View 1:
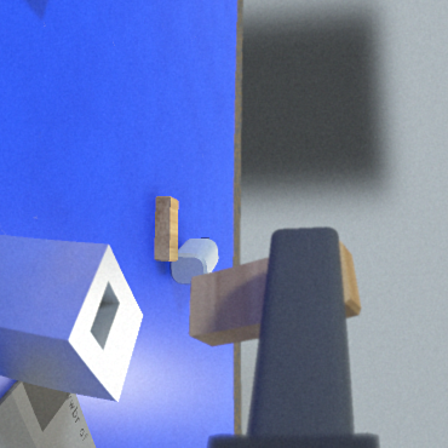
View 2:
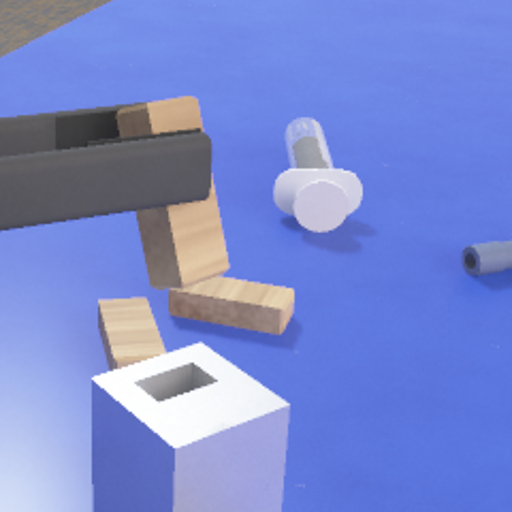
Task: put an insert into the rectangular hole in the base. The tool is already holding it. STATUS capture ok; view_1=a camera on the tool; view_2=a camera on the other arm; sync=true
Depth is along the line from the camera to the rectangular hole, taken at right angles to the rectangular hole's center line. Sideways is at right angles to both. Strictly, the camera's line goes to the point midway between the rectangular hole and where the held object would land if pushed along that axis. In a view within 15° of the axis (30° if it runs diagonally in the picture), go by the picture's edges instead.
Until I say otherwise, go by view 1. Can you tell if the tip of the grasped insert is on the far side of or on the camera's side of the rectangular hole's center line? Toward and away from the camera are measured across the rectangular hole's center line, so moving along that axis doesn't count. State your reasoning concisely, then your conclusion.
View 1: tip at (198, 312), rectangular hole at (105, 316)
View 2: tip at (191, 281), rectangular hole at (176, 381)
Let g be the gap along the axis, d the offset away from view 1's camera, and s the offset downward in view 1
s ≈ -2.8 mm
In view 1 it looks 22.8 mm out along the axis: 0.9 g + 0.44 d + 0.01 s = 22.8
In view 2 it looks 2.7 mm across the axis (right is positive): 0.94 d - 0.35 s = 2.7
Solving: g = 24.5 mm, d = 1.8 mm
Final answer: far side

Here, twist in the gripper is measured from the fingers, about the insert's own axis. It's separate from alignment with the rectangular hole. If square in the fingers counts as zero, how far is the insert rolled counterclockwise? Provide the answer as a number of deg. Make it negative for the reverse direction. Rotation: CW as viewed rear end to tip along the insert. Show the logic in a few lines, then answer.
Across its tip, its midline runs from (197, 338) to (198, 288)
Square in the fingers, that would run from (190, 332) to (205, 294)
So it's rolled about 25° counterclockwise
Final answer: +25

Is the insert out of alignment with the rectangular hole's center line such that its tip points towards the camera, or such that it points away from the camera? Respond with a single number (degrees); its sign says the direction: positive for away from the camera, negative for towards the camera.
+18

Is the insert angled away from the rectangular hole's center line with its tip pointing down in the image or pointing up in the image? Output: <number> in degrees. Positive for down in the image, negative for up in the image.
+11

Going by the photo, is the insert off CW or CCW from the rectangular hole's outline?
It's off 14° CCW.

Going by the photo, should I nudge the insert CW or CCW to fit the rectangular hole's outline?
Nudge it 14° CW.

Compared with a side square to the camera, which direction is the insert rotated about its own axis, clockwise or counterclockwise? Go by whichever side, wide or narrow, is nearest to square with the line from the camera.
clockwise
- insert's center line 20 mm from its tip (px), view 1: (269, 297)
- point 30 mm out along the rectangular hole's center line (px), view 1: (218, 324)
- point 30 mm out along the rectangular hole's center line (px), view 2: (179, 262)
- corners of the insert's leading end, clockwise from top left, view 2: (157, 289), (198, 275), (224, 273), (183, 288)
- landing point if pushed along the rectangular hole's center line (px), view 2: (187, 377)
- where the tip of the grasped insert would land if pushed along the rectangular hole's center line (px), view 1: (109, 306)

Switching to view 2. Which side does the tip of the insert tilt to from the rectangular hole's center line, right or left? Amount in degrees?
13 degrees right
